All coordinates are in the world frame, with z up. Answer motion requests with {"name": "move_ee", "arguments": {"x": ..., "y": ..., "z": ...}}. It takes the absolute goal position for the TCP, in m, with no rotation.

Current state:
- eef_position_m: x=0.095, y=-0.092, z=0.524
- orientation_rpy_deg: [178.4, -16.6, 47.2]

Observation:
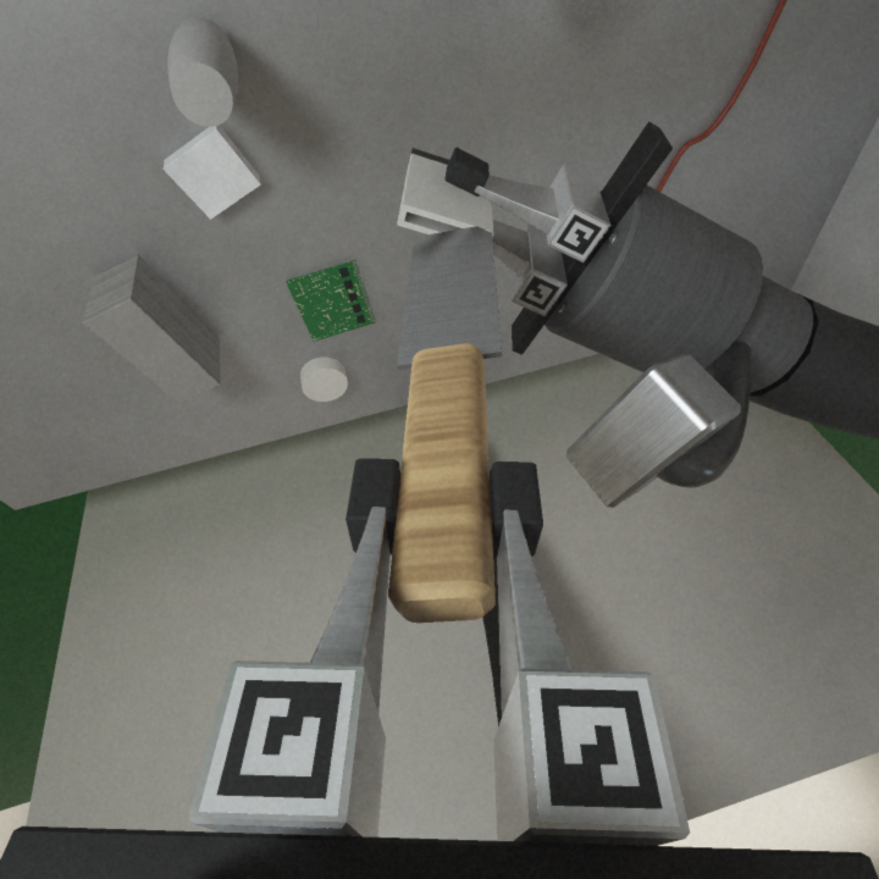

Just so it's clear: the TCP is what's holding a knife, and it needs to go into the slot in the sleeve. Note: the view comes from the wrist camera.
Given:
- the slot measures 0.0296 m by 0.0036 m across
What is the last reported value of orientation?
[178.4, -16.6, 47.2]
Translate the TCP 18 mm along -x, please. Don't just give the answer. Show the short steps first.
Now at x=0.095, y=-0.092, z=0.524
Move by x=-0.018, y=0.000, z=0.000
x: 0.095 - 0.018 = 0.077
y: -0.092 + 0.000 = -0.092
z: 0.524 + 0.000 = 0.524
Final answer: {"name": "move_ee", "arguments": {"x": 0.077, "y": -0.092, "z": 0.524}}
